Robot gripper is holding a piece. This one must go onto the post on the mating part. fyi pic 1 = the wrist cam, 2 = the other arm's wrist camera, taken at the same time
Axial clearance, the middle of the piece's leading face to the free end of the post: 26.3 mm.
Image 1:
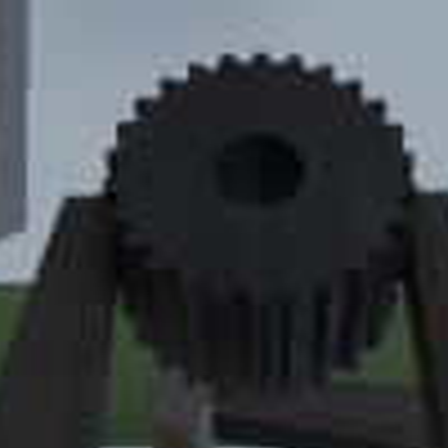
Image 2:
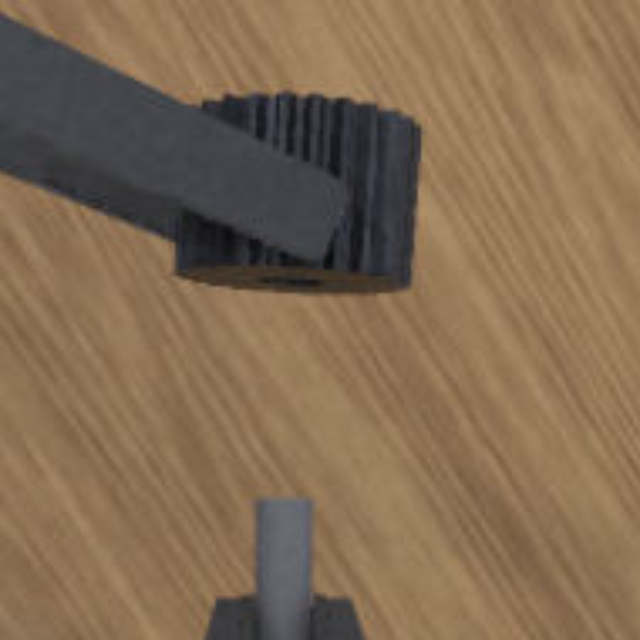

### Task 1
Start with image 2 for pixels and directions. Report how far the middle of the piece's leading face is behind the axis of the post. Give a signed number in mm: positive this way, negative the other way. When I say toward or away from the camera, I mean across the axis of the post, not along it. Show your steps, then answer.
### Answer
Image 2: leading end at (292, 281), post at (283, 498)
Image 1: leading end at (259, 274), post at (175, 395)
Let g be the gap along the axis, d the offset away from image 2's camera, and s the offset to the right in image 2
s ≈ 1.0 mm
In image 2 it looks 25.7 mm out along the axis: 1.0 g + 0.06 d = 25.7
In image 1 it looks 10.0 mm across the axis (right is positive): -0.99 d + 0.17 s = 10.0
Solving: g = 26.3 mm, d = -9.9 mm
Final answer: -9.9
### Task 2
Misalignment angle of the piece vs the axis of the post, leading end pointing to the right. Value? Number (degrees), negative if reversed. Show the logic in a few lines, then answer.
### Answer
Leading end at (292, 281)
10 mm back along its center line: (297, 194)
If it were straight, that would be at (292, 195)
The difference has a component of 4.9 px to the right
At about 8.51 px/mm, that's 4.9 / 8.51 = 0.6 mm
Its back end leans asin(0.6 / 10) = 3° that way, so its leading end points to the left
Final answer: -3
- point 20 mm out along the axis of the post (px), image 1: (162, 313)
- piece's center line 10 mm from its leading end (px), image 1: (259, 218)
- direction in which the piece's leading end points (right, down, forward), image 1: [0.02, 0.63, 0.78]
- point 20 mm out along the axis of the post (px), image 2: (283, 342)
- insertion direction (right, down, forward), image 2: [0.00, 1.00, 0.10]
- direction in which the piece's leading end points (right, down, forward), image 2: [-0.06, 0.99, 0.12]
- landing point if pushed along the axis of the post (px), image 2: (291, 503)
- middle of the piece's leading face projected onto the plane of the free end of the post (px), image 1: (263, 386)
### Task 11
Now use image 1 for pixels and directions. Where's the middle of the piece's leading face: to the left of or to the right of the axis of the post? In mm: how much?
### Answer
10.0 mm right
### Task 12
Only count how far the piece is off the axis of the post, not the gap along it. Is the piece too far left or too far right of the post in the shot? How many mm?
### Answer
Right, 10.0 mm
